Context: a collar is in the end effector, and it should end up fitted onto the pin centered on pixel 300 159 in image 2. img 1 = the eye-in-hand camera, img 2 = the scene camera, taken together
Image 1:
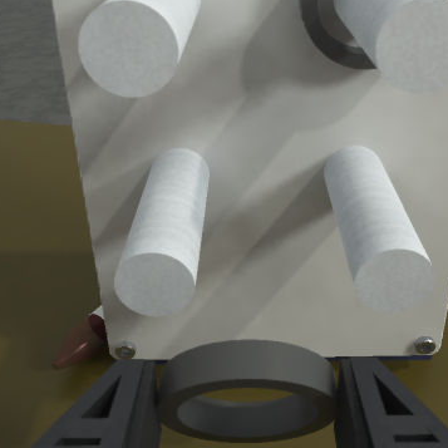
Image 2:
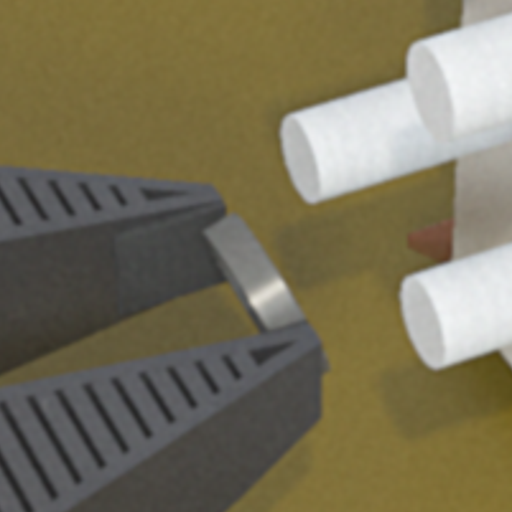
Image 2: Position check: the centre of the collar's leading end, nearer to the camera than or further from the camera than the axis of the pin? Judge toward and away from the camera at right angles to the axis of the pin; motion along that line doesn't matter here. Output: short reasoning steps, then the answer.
Image 2: leading end at (282, 291), pin at (300, 159)
Image 1: leading end at (247, 377), pin at (154, 285)
Let g be the gap along the axis, d the offset away from image 2's camera, and s the offset downward in image 2
s ≈ 19.9 mm
In image 2 it looks 9.0 mm out along the axis: 0.95 g + 0.33 d - 0.01 s = 9.0
In image 1 it looks 19.5 mm across the axis (right is positive): -0.53 d + 0.85 s = 19.5
Solving: g = 11.4 mm, d = -4.9 mm
Answer: nearer
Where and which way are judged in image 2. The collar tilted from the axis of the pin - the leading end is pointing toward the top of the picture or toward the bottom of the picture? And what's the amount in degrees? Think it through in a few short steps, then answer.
Leading end at (282, 291)
10 mm back along its center line: (231, 323)
If it were straight, that would be at (227, 309)
The difference has a component of 14.9 px toward the bottom of the picture
At about 6.08 px/mm, that's 14.9 / 6.08 = 2.5 mm
Its back end leans asin(2.5 / 10) = 14° that way, so its leading end points toward the top of the picture
Answer: 14° up
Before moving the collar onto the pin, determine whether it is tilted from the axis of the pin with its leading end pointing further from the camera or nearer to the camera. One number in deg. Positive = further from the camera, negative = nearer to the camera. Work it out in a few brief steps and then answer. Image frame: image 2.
If it were straight, the collar would be seen about 72° from end-on
It's seen about 86° from end-on
Its back end leans 86 - 72 = 14° further from the camera, so its leading end points nearer to the camera
Answer: -14
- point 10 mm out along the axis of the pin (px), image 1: (145, 325)
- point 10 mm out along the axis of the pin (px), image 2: (246, 176)
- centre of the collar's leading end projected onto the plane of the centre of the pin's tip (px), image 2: (345, 271)
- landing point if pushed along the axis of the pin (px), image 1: (247, 329)
